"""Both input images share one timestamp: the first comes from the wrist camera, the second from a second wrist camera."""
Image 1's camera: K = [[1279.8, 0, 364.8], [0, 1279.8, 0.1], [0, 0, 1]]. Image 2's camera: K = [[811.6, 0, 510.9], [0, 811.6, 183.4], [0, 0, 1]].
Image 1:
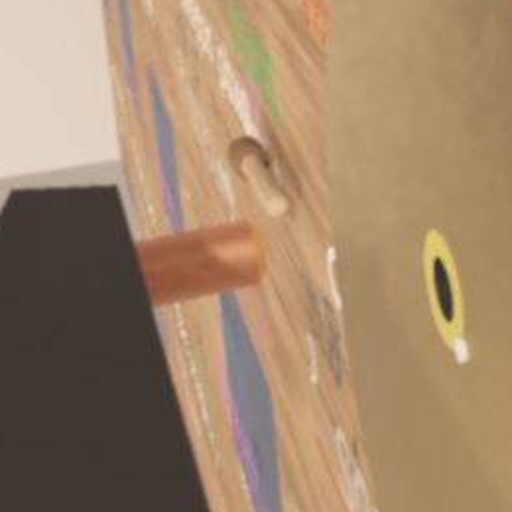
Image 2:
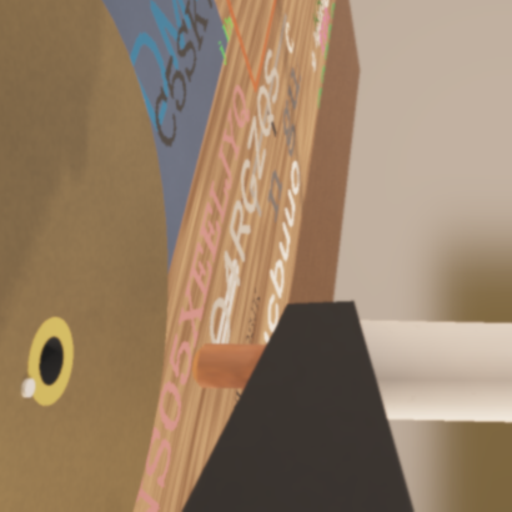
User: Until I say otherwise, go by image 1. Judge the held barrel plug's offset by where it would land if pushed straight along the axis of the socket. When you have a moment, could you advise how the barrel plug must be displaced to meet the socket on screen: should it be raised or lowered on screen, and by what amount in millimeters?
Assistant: Lowered, 6.0 mm
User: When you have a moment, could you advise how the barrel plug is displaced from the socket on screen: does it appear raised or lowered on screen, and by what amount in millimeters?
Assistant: Raised, 6.0 mm
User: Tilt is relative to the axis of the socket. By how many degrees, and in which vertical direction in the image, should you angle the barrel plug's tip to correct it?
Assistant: 2° down
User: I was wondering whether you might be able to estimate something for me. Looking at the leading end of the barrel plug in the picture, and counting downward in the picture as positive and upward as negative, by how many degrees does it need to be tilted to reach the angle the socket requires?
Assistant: +2°
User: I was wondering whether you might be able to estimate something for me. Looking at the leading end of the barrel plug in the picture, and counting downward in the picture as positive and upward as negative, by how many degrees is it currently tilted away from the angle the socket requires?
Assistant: -2°
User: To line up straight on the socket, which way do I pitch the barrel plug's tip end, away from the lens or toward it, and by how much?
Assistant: Toward the lens, 2°
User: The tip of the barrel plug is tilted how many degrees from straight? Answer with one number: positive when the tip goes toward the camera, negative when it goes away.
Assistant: -2°
